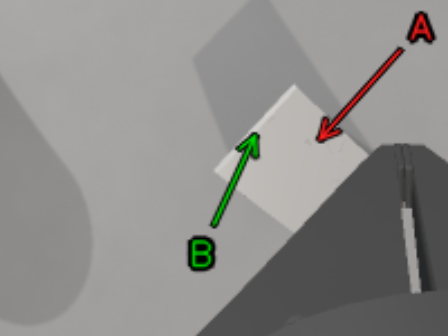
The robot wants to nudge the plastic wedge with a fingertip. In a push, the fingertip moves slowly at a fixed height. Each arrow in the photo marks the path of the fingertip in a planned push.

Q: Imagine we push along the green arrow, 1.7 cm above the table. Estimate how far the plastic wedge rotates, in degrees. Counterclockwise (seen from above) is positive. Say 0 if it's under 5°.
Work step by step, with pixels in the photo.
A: The push goes from (213, 224) to (254, 136).
In the photo, it goes mostly up.
The center of mass is at (295, 162).
The push's line passes left of the center of mass.
Pushing up, left of the center of mass, turns it clockwise.
Answer: -34
